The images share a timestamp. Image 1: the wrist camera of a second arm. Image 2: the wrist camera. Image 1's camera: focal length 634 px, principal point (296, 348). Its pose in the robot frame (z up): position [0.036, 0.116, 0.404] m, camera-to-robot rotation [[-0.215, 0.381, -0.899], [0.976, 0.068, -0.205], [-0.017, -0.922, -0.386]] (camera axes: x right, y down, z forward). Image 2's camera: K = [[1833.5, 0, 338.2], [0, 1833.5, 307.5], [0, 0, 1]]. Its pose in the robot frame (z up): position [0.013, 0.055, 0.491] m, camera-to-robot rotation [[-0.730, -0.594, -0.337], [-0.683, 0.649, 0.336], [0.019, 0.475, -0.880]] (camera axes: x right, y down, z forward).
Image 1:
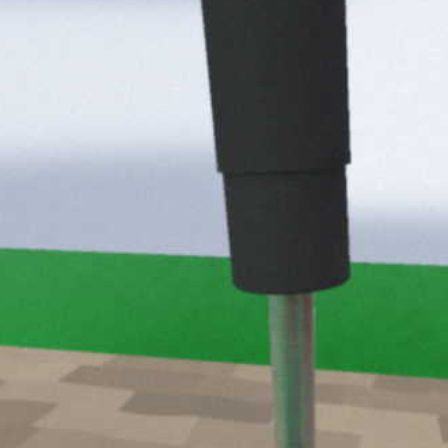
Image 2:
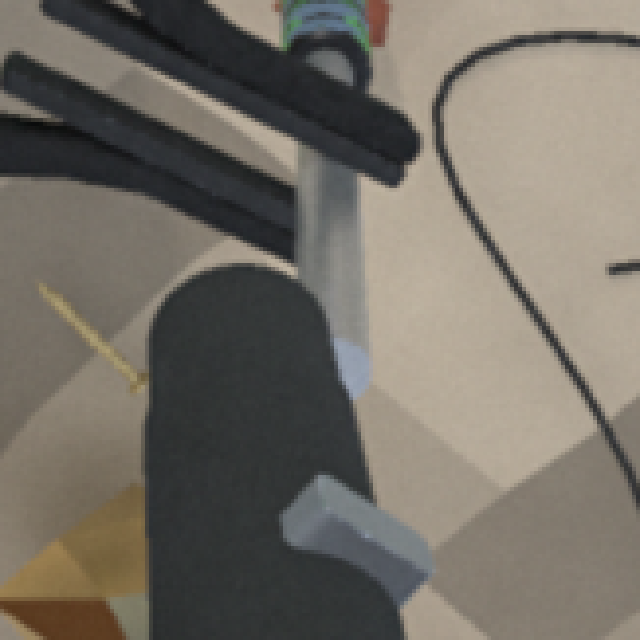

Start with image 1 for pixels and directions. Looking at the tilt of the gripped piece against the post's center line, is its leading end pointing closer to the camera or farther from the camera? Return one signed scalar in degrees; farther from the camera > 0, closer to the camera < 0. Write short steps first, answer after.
If it were straight, the gripped piece would be seen about 73° from end-on
It's seen about 78° from end-on
Its back end leans 78 - 73 = 5° farther from the camera, so its leading end points closer to the camera
Final answer: -5
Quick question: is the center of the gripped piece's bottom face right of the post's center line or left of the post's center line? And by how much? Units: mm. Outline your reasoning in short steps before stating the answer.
Leading end at (291, 281), post at (291, 280)
Gap along the axis ≈ 2.1 mm
Pushed straight on, it lands at (292, 301)
Its miss has a component of 0.4 px right
Scale that way ≈ 9.18 px/mm
Offset = 0.4 / 9.18 = 0.0 mm
Final answer: 0.0 mm
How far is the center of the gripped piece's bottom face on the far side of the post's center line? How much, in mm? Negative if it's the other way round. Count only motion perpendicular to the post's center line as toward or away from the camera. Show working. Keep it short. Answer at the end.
Image 1: leading end at (291, 281), post at (291, 280)
Image 2: leading end at (239, 342), post at (333, 372)
Let g be the gap along the axis, d the offset away from image 1's camera, and s the offset to the right in image 1
s ≈ 0.0 mm
In image 1 it looks -0.1 mm out along the axis: 0.96 g + 0.29 d = -0.1
In image 2 it looks -6.2 mm across the axis (right is positive): 0.86 d - 0.52 s = -6.2
Solving: g = 2.1 mm, d = -7.2 mm
Final answer: -7.2
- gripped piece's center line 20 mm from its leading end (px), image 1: (278, 69)
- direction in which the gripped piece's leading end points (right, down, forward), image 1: [0.06, 0.95, 0.31]
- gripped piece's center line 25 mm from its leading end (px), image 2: (267, 568)
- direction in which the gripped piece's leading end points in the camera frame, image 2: [-0.11, -0.47, 0.87]
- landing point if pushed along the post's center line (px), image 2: (240, 327)
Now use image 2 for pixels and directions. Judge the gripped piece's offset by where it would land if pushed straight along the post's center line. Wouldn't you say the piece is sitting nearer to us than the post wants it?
Yes
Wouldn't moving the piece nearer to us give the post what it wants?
No
